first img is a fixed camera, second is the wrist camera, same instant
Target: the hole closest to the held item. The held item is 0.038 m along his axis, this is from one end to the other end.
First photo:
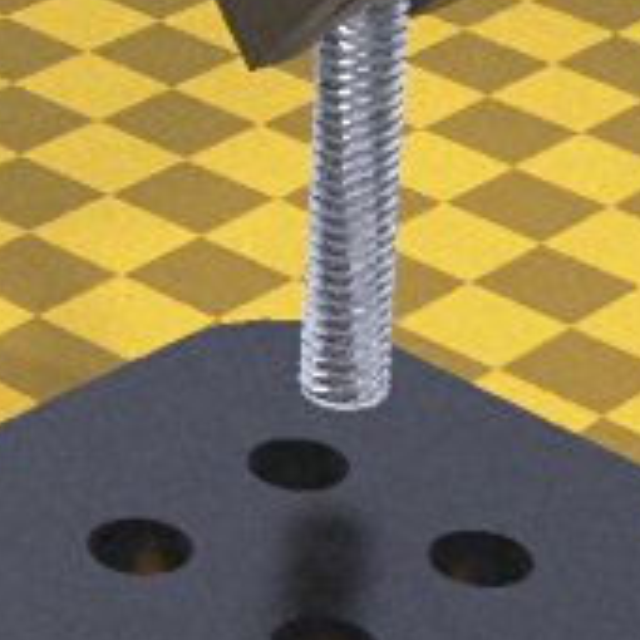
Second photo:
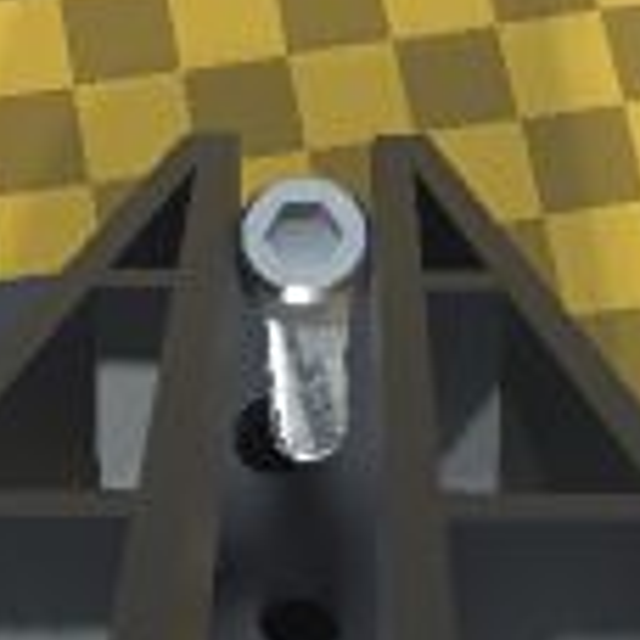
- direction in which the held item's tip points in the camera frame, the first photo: [-0.02, 0.91, 0.41]
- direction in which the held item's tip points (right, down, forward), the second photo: [-0.01, 0.40, 0.91]
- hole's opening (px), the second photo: (274, 435)

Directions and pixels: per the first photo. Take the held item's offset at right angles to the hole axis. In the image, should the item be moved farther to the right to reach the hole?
No
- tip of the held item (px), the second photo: (308, 426)
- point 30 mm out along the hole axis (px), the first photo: (336, 55)
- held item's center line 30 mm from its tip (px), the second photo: (305, 279)
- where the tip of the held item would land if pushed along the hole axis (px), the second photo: (305, 447)
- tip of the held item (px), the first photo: (343, 390)
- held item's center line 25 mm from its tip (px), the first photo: (360, 51)
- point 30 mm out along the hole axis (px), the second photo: (286, 298)
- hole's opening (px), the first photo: (298, 464)
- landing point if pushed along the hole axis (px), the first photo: (337, 459)

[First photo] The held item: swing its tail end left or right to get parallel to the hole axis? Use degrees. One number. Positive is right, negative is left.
2

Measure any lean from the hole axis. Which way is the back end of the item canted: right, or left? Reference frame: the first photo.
It's canted left.
